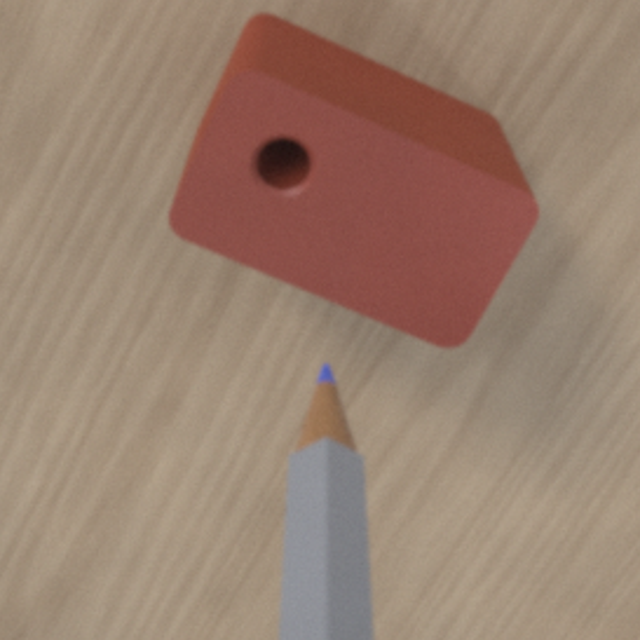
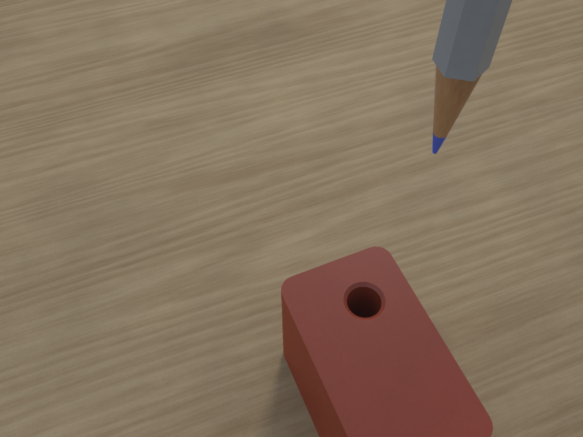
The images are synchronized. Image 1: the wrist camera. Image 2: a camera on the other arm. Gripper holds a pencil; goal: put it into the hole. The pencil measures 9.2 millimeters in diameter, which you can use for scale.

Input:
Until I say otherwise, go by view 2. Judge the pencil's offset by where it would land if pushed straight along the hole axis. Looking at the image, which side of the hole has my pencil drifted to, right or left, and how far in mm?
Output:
Right, 7.4 mm
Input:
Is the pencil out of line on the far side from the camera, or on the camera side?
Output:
On the camera side, 3.1 mm.
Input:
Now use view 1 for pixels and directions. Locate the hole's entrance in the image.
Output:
(283, 166)
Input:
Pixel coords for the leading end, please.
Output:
(326, 366)
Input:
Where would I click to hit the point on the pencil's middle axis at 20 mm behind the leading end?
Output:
(326, 464)
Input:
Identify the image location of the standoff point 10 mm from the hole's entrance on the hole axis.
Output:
(281, 186)
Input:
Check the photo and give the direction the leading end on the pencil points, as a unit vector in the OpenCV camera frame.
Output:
[0.00, -0.33, 0.94]
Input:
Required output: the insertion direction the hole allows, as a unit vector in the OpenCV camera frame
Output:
[0.00, -0.33, 0.94]
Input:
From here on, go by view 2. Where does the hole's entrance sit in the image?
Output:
(364, 300)
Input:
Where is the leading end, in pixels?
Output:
(434, 152)
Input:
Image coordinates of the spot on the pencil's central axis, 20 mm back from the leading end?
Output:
(458, 70)
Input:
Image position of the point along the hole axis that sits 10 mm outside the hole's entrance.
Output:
(367, 283)
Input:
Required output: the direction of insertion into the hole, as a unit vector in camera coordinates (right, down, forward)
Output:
[0.00, 0.57, 0.82]
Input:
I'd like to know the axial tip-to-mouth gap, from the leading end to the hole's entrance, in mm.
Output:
71.4
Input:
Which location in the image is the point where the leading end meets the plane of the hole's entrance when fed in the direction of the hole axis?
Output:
(386, 316)
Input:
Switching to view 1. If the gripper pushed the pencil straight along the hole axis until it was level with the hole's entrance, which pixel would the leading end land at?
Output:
(326, 164)
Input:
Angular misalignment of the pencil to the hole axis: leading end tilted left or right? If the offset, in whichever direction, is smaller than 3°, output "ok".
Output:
ok
